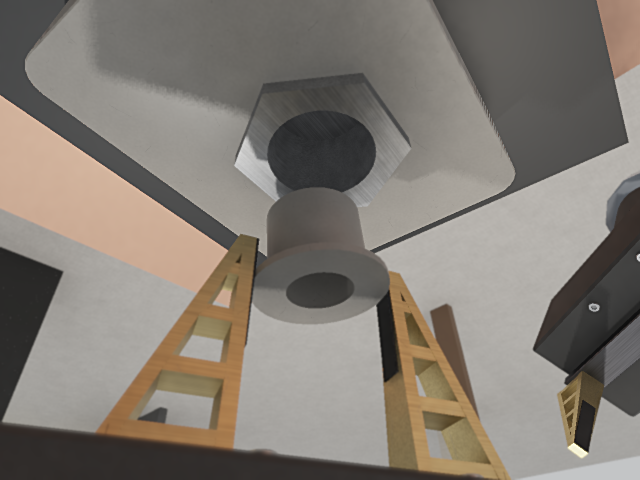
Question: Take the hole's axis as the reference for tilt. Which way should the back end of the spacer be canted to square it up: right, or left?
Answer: It should be canted left.

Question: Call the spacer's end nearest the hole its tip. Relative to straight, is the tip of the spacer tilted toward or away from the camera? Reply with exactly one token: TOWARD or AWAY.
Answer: TOWARD

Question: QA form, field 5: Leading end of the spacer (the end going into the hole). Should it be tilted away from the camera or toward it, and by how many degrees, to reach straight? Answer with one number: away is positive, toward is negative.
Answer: 2°

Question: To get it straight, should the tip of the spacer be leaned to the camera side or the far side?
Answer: Lean it 2° to the far side.

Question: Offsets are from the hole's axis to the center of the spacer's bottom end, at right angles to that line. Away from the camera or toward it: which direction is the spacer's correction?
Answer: Toward the camera.

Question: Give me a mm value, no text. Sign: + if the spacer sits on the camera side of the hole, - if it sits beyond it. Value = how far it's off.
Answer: -15

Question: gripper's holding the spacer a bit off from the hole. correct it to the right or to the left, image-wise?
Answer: to the right

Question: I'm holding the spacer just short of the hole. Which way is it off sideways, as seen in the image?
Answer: Left.
